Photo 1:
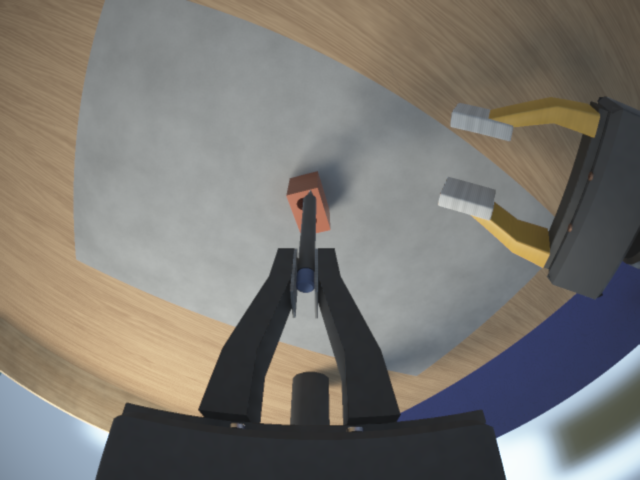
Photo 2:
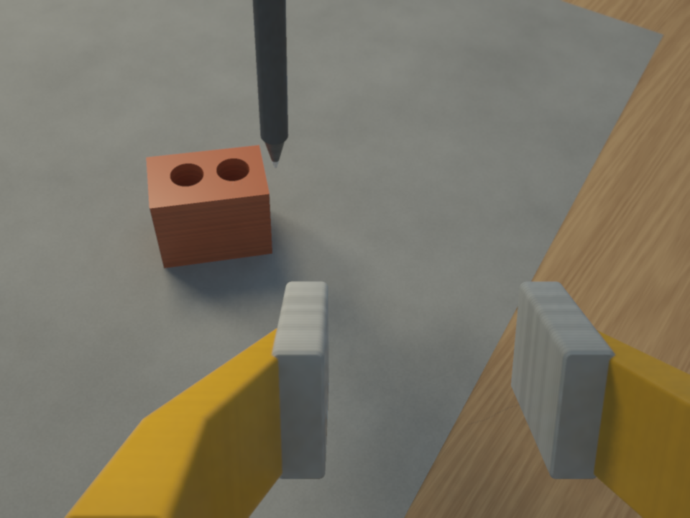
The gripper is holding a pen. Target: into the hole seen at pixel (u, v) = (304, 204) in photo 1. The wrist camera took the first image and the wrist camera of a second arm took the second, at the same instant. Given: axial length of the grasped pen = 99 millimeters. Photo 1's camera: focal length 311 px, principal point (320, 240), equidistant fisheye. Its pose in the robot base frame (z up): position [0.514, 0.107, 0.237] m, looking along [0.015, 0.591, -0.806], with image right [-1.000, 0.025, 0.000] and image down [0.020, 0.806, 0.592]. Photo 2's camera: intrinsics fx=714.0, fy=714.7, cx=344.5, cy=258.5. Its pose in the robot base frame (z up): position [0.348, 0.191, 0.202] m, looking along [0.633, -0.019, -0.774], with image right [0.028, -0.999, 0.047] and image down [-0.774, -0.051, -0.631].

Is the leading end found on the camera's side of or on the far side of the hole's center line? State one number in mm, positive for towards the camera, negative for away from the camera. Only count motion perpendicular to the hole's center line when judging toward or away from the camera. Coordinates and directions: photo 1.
16.3
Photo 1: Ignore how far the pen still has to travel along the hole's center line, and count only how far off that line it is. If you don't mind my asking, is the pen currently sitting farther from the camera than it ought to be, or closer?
closer
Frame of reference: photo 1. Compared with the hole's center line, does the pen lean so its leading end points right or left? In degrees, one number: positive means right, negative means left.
0
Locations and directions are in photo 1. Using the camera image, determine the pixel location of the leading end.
(310, 190)
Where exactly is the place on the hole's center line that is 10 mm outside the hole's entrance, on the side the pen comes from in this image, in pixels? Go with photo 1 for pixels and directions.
(303, 210)
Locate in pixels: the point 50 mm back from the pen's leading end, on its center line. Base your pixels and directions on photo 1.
(308, 229)
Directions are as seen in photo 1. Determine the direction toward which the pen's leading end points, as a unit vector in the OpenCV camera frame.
[0.00, -0.59, 0.81]
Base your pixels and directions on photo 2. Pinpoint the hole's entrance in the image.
(232, 169)
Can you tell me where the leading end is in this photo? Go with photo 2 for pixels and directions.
(275, 167)
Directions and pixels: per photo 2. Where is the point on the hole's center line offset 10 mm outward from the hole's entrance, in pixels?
(230, 148)
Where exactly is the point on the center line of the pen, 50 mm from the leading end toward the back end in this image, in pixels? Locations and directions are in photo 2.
(270, 38)
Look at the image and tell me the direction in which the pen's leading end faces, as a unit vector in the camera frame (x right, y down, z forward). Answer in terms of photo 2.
[-0.05, 0.63, 0.77]
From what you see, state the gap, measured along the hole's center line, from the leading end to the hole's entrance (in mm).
7.8 mm
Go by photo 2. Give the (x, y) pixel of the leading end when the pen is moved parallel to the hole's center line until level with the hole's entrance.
(276, 183)
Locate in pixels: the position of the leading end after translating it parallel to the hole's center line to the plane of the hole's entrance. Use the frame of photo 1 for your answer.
(310, 185)
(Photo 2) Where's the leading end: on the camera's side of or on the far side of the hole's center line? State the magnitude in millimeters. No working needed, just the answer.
Camera's side, 8.2 mm
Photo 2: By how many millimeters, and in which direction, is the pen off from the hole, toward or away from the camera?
8.2 mm toward the camera
